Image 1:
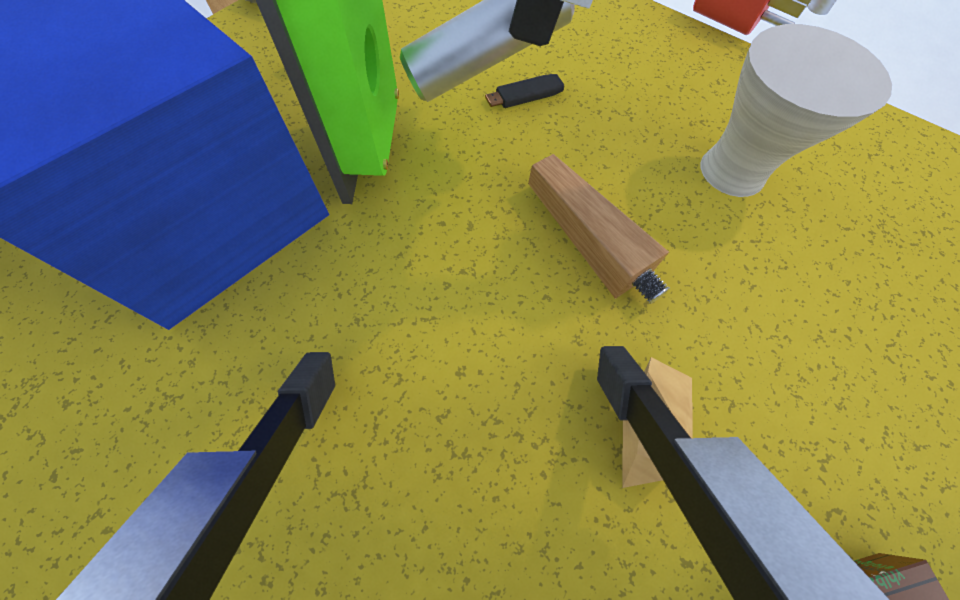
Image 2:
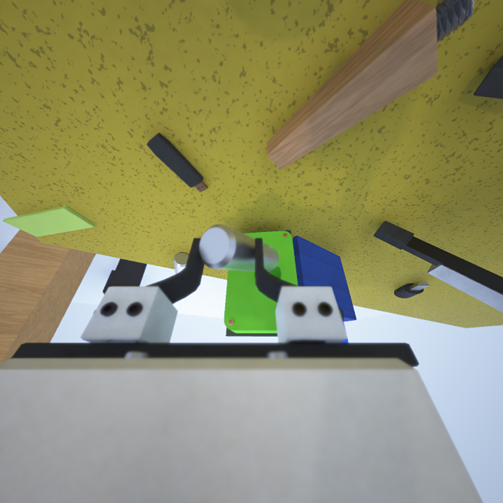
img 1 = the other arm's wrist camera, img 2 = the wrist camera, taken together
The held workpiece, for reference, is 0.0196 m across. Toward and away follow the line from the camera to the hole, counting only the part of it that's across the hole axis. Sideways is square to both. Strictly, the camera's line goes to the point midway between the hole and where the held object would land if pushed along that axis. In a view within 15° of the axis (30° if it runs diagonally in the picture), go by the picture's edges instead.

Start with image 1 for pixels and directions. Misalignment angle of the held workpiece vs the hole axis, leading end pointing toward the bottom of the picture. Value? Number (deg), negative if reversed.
28
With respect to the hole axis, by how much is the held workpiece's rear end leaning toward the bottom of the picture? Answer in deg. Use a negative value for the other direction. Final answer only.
-28
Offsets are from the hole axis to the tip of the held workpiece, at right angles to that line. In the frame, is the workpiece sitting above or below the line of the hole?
Below
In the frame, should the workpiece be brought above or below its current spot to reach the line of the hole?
Above
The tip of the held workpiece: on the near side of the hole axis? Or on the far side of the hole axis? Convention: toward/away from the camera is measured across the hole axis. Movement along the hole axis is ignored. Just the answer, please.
far side
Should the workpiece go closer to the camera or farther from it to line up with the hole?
Closer
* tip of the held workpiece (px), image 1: [410, 78]
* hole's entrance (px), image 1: [372, 61]
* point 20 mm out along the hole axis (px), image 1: [428, 64]
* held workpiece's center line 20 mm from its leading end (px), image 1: [458, 51]
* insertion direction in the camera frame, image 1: [-1.00, -0.04, -0.02]
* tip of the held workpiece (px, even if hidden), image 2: [267, 258]
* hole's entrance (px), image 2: [267, 273]
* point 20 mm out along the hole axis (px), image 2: [266, 261]
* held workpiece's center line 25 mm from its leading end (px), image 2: [252, 255]
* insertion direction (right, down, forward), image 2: [0.12, 0.50, 0.86]
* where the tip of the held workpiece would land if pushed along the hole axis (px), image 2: [267, 266]
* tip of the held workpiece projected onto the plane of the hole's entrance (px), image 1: [375, 77]
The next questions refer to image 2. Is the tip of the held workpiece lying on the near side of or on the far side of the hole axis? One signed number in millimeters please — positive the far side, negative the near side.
6
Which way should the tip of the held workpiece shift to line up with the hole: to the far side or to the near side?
near side
